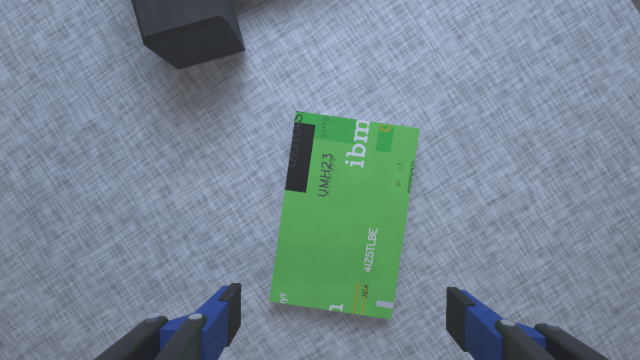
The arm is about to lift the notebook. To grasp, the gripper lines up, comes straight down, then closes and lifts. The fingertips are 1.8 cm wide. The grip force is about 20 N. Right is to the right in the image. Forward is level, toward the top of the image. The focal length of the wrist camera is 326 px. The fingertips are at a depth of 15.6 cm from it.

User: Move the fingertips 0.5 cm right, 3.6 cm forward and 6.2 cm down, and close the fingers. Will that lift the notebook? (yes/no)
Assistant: no
